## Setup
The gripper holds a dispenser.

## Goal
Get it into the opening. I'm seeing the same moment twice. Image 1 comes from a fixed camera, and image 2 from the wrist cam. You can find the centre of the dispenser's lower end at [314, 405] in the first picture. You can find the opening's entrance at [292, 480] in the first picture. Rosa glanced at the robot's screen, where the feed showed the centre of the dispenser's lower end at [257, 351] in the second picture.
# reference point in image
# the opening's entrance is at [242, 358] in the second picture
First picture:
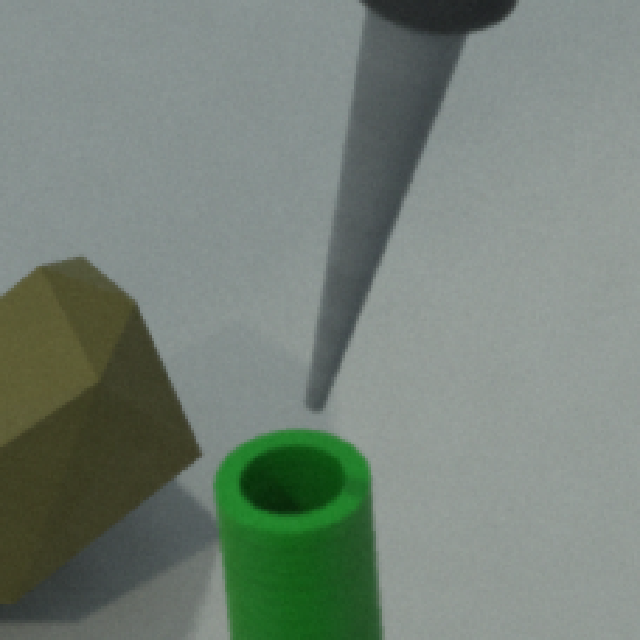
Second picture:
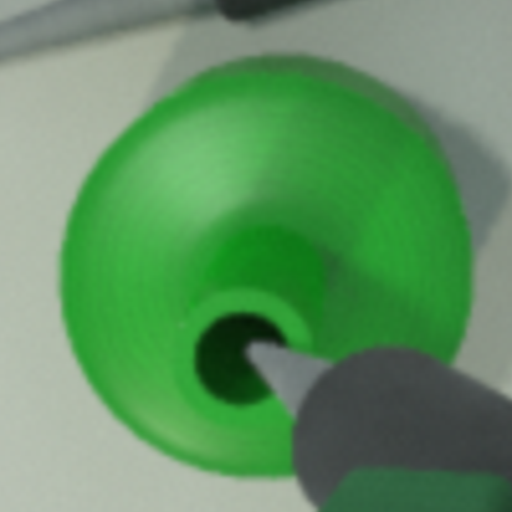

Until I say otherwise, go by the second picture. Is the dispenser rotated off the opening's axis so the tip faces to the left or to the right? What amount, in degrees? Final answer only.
left, 15°
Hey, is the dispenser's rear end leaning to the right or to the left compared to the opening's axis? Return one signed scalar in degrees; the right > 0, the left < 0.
+15
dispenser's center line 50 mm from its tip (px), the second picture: [391, 445]
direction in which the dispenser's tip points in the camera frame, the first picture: [-0.15, 0.72, 0.68]
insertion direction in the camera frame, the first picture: [0.10, 0.76, 0.64]
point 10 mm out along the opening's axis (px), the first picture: [284, 394]
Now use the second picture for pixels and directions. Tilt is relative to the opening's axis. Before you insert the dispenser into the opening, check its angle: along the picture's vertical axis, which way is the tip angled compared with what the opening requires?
Down
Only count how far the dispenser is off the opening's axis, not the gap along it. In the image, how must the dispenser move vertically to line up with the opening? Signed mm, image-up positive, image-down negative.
-2.1 mm
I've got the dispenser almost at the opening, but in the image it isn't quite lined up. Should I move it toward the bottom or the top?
bottom
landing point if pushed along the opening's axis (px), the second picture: [261, 337]
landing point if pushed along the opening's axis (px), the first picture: [319, 468]
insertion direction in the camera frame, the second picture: [-0.13, -0.06, 0.99]
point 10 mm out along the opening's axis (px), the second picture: [235, 378]
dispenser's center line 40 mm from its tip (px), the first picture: [408, 52]
